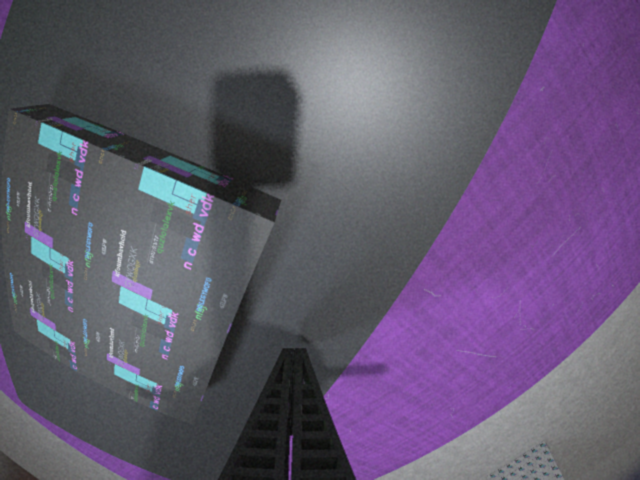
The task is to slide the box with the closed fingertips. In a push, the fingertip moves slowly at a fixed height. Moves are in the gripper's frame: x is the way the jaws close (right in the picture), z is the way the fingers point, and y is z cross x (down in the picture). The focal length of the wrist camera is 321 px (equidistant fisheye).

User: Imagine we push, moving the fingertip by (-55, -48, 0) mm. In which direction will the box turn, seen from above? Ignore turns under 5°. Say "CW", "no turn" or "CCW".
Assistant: CCW

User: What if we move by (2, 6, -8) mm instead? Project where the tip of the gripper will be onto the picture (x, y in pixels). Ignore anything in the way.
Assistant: (298, 378)
